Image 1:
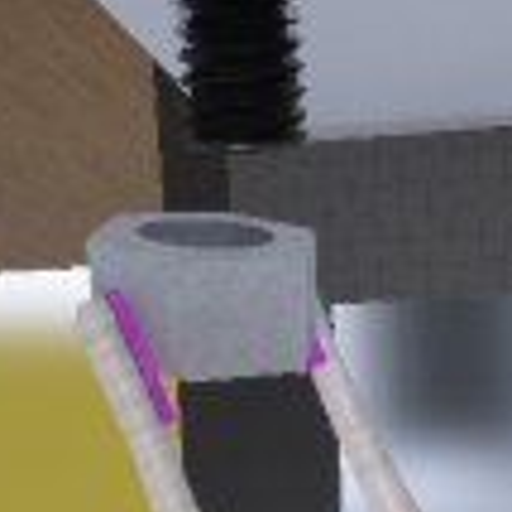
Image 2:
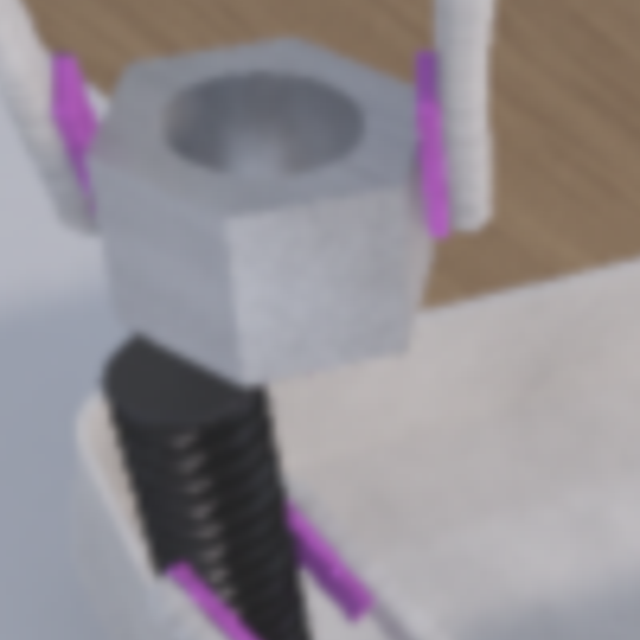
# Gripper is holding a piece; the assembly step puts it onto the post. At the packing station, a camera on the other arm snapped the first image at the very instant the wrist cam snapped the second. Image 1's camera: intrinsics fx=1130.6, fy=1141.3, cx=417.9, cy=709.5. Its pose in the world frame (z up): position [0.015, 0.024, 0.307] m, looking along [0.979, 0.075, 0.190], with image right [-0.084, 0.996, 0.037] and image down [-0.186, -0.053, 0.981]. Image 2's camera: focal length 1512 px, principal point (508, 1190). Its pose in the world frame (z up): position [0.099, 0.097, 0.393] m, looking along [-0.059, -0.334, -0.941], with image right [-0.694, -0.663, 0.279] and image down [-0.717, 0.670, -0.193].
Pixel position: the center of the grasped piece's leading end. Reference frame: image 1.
(206, 233)
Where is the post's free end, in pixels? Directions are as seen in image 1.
(247, 143)
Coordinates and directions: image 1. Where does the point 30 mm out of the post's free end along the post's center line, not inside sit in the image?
(265, 381)
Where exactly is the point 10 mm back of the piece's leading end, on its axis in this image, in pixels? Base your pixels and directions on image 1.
(208, 317)
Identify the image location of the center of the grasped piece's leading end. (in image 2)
(277, 291)
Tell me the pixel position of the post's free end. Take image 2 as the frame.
(180, 366)
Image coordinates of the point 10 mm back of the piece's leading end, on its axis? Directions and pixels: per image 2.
(266, 170)
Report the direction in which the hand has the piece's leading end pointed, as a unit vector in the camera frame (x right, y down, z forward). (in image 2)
[-0.04, 0.50, 0.86]
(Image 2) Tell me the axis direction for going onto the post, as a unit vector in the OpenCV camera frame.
[0.03, 0.47, 0.88]
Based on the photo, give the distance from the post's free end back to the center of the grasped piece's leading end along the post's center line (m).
0.0083
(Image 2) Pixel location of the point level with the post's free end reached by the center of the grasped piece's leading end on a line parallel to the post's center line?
(291, 379)
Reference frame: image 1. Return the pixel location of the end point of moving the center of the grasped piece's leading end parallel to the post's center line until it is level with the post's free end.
(199, 158)
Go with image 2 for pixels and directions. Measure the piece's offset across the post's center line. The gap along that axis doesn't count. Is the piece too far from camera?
No
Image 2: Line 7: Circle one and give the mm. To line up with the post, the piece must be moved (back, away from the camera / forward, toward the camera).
Back, away from the camera, 4.6 mm
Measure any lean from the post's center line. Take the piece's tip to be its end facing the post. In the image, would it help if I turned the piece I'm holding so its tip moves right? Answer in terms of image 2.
Yes
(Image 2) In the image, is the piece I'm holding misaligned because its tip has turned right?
No
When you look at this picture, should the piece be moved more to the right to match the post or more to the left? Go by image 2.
left
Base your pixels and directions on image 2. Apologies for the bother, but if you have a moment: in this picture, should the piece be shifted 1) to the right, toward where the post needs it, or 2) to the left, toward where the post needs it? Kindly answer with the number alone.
2
